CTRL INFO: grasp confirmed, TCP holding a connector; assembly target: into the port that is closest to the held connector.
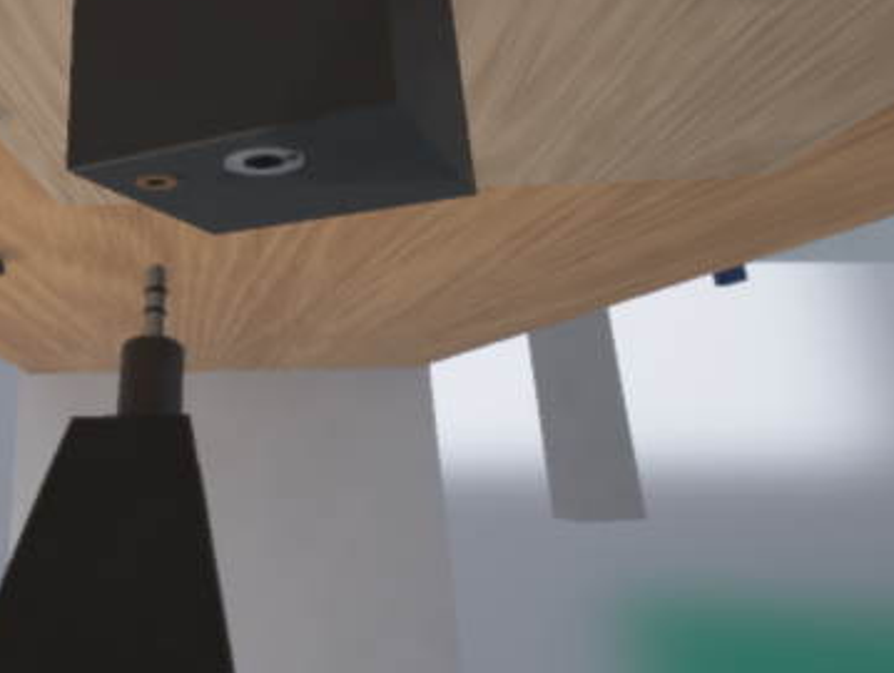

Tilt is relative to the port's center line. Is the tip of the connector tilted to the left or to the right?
The tip is tilted to the right.
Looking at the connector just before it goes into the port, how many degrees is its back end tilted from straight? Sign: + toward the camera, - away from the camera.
+21°
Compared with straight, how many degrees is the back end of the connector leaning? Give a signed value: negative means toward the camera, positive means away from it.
-21°
